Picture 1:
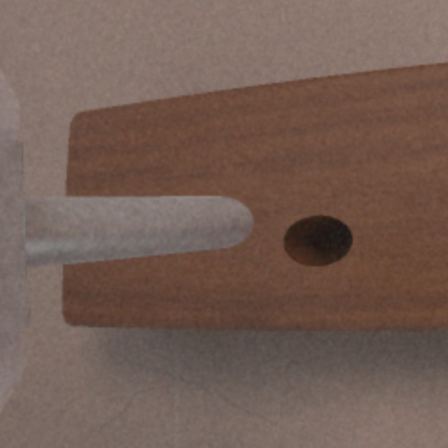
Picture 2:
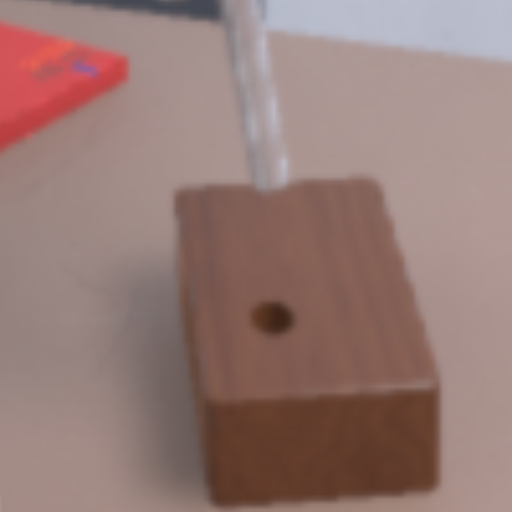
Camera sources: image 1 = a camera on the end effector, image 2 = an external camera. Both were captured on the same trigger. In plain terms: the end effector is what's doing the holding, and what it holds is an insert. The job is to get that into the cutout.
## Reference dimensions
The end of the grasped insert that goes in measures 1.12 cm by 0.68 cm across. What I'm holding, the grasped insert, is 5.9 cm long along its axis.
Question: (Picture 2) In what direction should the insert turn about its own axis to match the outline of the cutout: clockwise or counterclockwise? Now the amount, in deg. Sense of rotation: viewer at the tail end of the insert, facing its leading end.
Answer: 1.6° counterclockwise

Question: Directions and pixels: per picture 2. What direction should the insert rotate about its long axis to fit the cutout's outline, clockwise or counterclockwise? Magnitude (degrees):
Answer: 1.6° counterclockwise

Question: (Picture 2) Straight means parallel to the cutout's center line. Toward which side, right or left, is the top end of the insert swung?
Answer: left

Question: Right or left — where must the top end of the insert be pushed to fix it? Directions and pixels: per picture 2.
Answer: It must be pushed to the right.
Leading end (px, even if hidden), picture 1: [219, 222]
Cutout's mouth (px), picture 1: [317, 240]
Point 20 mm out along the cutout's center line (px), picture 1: [254, 228]
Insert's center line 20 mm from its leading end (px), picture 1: [120, 227]
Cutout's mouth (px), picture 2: [272, 318]
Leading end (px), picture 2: [269, 179]
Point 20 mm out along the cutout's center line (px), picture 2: [270, 221]
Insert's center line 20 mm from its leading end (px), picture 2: [252, 78]
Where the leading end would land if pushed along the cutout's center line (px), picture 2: [272, 317]
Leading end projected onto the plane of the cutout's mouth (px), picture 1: [315, 241]
